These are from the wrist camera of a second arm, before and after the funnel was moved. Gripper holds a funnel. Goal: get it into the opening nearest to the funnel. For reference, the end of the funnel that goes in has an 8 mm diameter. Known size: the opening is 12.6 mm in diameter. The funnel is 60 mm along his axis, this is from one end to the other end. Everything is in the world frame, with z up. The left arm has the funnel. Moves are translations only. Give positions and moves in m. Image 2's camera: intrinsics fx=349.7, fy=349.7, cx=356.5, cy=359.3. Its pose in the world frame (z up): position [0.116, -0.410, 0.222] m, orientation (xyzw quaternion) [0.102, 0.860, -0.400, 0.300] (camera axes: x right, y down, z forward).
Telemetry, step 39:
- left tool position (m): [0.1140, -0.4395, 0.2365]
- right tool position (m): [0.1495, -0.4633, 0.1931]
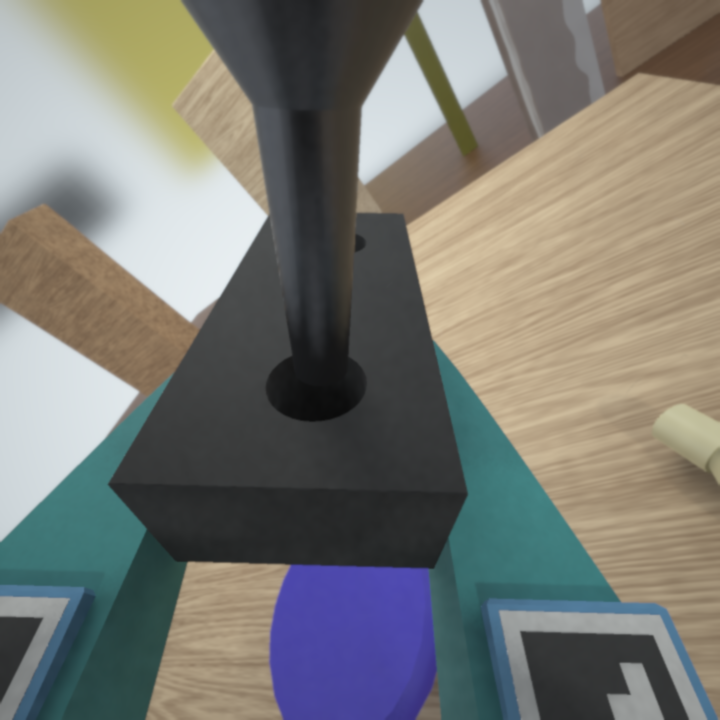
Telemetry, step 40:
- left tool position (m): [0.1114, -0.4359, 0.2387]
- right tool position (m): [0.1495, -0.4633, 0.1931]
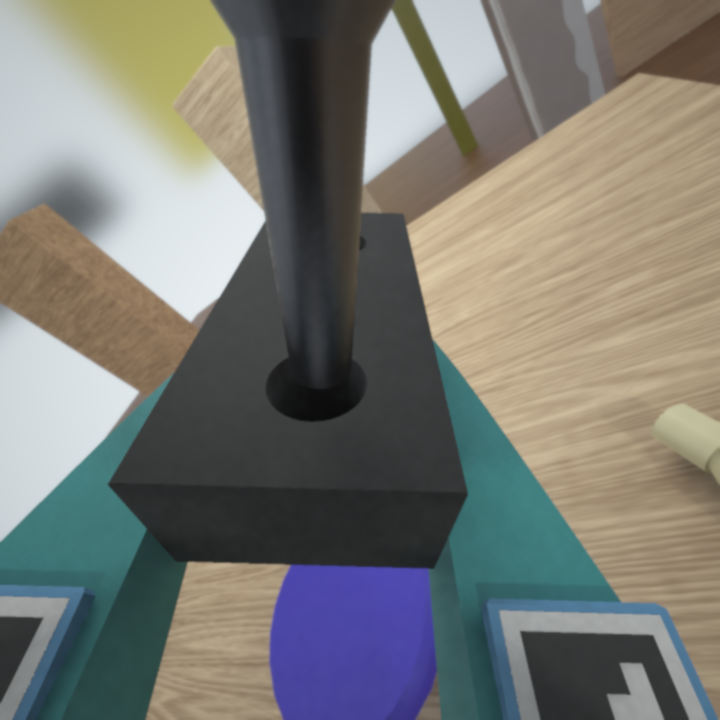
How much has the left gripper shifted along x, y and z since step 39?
[-0.0026, 0.0036, 0.0022]
